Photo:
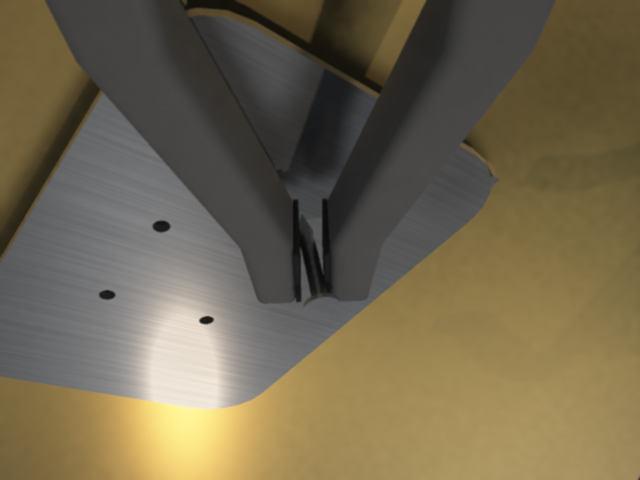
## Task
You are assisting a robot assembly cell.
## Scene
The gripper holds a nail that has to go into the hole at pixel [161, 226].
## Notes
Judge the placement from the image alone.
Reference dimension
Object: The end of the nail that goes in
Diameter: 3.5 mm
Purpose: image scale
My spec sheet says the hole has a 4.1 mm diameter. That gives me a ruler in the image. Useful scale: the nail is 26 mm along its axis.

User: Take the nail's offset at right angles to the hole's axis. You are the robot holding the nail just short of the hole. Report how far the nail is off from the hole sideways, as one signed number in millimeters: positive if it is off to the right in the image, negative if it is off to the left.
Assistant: +32.4 mm
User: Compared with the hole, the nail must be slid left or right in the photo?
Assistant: Left
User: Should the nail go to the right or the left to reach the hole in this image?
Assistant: The left
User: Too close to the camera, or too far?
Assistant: Too close.
